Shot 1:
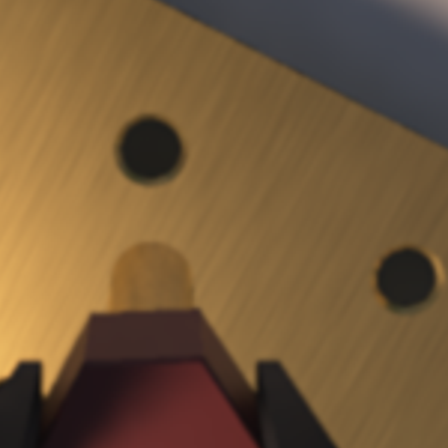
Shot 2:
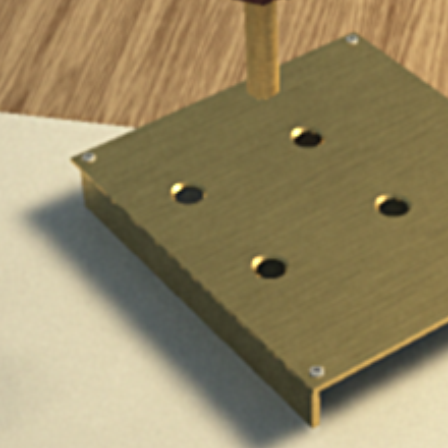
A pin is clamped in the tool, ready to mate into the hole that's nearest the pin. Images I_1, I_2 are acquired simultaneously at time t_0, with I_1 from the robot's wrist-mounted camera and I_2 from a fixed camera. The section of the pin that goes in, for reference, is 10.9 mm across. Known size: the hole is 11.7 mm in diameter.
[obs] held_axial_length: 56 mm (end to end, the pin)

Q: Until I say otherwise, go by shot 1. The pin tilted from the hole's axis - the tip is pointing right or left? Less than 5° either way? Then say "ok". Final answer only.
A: ok
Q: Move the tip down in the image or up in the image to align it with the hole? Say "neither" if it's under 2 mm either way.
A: neither
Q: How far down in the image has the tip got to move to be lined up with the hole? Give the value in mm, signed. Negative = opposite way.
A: 0
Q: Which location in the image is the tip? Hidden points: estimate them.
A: (151, 279)
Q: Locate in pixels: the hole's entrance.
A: (151, 150)
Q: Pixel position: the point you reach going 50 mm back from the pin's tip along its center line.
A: (148, 434)
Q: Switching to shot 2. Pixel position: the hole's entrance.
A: (270, 266)
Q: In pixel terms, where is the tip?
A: (263, 91)
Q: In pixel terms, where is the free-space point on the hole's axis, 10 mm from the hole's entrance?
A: (269, 246)
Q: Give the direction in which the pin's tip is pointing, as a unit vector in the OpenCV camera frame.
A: [0.06, 0.73, 0.68]
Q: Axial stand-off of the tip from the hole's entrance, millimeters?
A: 80 mm
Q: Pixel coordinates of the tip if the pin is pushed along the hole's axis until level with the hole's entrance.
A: (270, 267)
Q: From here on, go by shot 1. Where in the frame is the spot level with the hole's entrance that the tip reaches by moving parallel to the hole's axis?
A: (150, 148)
